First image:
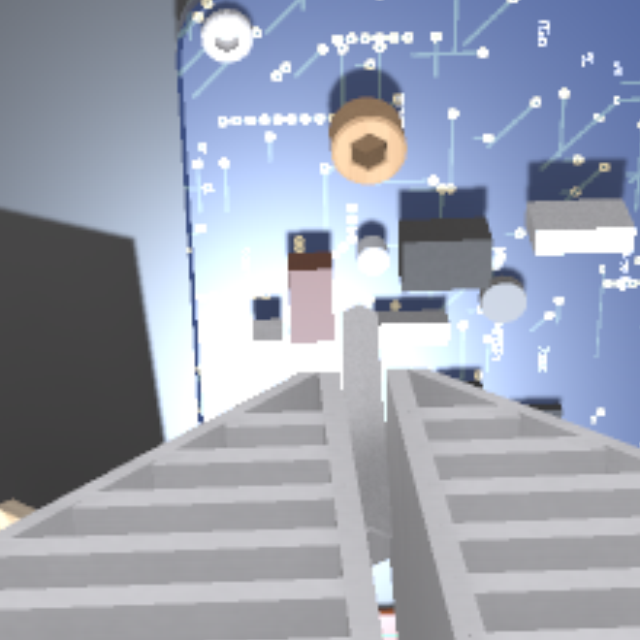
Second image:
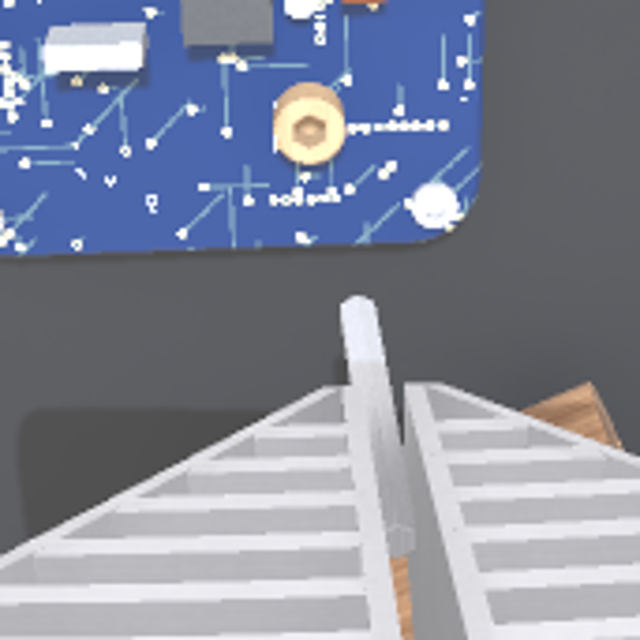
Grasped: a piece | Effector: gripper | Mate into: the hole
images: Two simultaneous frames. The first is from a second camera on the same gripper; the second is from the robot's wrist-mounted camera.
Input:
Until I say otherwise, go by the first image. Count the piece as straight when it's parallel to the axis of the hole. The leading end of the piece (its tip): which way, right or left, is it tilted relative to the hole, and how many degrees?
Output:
Right, 2°
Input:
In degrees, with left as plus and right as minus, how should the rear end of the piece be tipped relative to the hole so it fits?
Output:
-2°
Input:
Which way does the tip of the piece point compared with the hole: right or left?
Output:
Right
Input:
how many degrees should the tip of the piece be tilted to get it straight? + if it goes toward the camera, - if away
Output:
+2°
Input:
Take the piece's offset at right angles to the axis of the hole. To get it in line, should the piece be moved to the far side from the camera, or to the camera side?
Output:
To the far side from the camera, 2.0 mm.
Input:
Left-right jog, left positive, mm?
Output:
-3.1 mm
